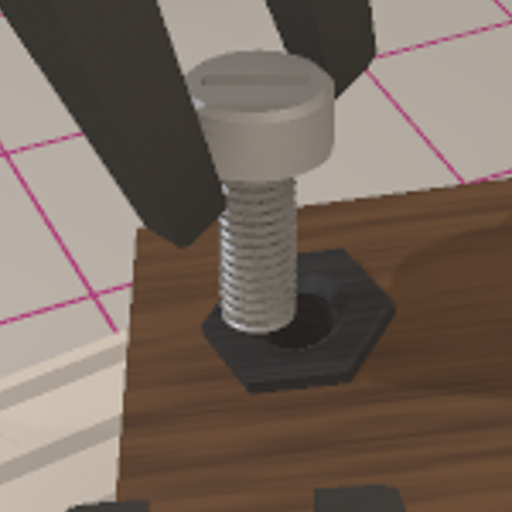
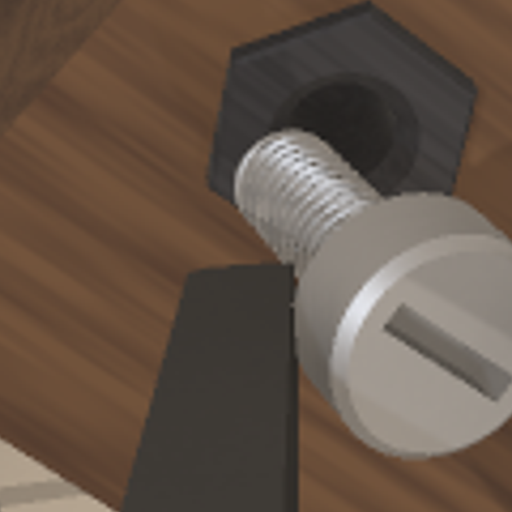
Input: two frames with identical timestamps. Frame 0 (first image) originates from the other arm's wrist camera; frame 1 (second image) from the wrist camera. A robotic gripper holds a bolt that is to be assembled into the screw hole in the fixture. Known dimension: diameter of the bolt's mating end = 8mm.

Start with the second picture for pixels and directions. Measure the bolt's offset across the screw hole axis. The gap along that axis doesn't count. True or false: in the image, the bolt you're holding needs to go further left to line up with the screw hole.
False
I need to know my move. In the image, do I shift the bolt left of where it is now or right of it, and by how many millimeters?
Right of it, 4.8 mm
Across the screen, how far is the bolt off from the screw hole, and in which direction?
4.8 mm to the left
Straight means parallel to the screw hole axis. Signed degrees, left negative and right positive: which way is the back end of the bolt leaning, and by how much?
+16.6°
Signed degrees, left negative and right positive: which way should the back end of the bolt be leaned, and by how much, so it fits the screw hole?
-16.6°
